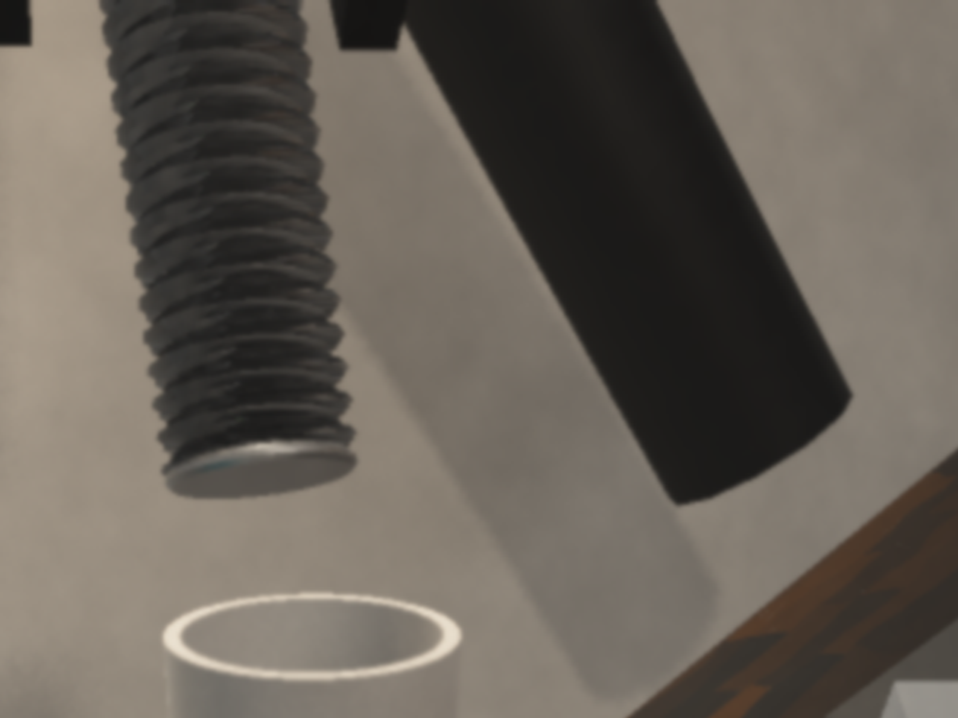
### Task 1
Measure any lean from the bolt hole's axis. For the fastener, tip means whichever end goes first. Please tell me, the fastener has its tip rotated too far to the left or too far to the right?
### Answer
Too far to the right.

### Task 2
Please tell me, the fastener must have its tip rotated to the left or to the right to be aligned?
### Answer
To the left.

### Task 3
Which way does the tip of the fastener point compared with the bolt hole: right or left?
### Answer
Right

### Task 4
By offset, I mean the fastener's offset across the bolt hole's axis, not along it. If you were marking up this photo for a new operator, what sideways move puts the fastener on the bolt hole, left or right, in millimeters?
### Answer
Right, 4.2 mm

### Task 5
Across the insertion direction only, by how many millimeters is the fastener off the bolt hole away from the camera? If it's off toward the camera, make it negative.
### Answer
+32.4 mm

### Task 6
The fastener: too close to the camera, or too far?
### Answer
Too far

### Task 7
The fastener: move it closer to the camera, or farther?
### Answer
Closer

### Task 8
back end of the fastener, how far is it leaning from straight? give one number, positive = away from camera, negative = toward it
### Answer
+21°

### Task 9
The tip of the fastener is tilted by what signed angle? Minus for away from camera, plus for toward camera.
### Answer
+21°

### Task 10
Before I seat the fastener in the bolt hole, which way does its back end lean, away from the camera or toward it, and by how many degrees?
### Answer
Away from the camera, by 21 degrees.
